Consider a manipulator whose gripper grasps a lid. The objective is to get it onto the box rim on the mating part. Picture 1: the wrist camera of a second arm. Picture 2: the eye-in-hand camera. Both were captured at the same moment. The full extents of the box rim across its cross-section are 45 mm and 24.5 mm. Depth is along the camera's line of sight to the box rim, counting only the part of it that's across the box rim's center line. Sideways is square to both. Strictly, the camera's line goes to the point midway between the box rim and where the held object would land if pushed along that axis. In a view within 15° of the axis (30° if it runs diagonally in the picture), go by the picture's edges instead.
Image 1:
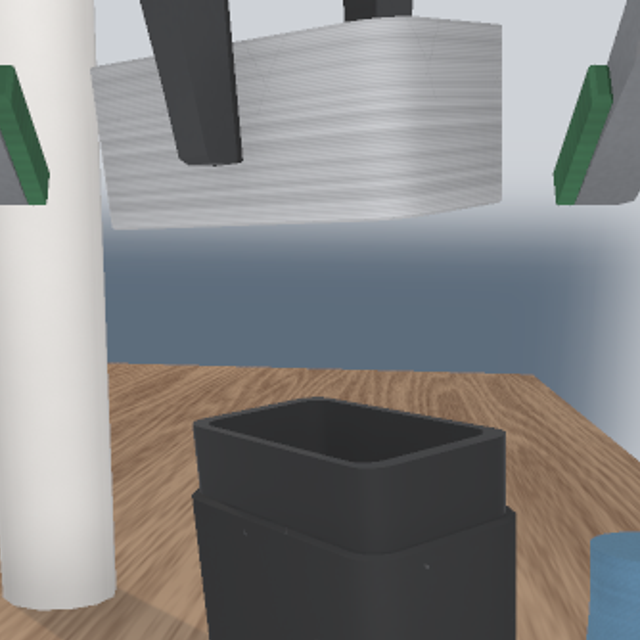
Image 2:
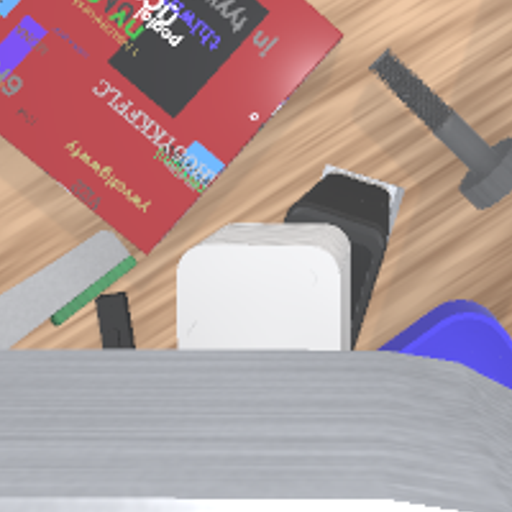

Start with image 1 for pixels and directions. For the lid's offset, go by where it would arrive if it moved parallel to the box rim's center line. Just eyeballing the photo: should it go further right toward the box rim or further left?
It should go further right.

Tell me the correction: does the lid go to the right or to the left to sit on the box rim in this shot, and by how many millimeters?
To the right, 3 millimeters

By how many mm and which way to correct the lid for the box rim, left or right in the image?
3 mm right

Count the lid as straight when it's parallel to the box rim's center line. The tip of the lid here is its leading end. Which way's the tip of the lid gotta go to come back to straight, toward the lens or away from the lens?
Toward

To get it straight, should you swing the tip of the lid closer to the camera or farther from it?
closer
